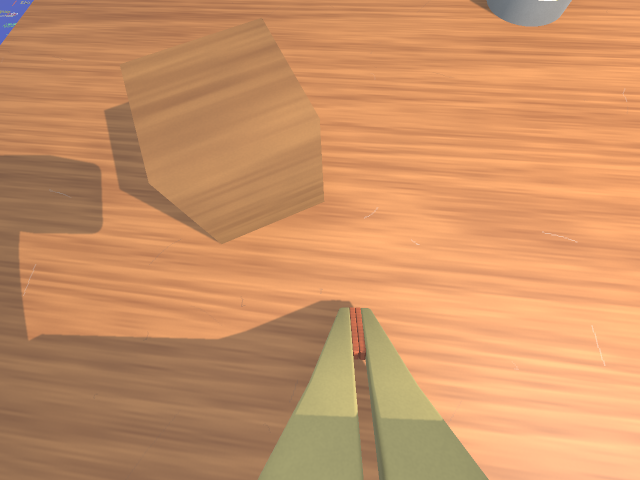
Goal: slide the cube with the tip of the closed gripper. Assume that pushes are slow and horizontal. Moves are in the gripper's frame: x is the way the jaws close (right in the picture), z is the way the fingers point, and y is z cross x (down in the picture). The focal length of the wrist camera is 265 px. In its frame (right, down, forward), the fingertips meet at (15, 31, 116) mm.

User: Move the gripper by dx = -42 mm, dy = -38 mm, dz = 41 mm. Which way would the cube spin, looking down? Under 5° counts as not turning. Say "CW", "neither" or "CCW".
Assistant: neither
